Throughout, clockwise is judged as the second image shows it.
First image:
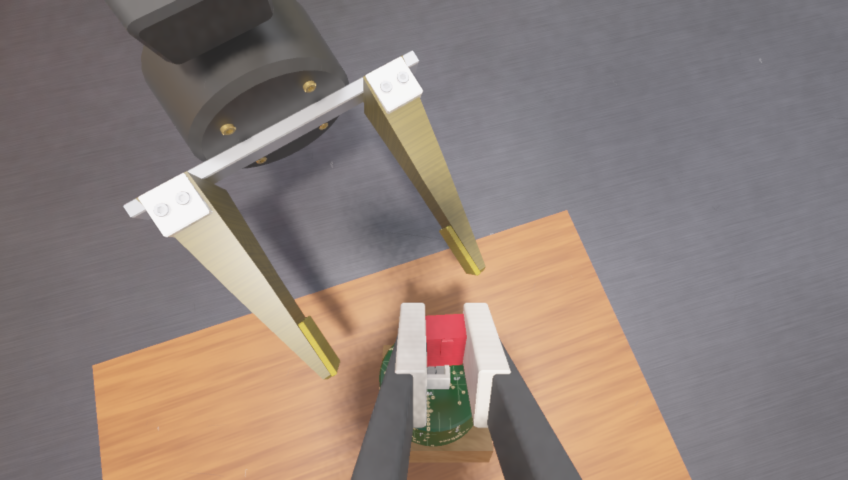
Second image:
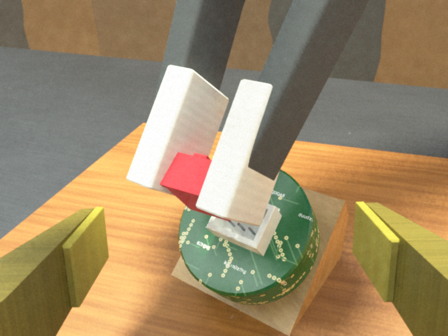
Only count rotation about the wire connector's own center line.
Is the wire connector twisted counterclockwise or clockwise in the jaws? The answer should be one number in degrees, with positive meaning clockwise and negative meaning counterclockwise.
-4

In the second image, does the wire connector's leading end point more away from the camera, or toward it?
Away

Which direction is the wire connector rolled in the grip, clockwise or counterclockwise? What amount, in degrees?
4 degrees counterclockwise
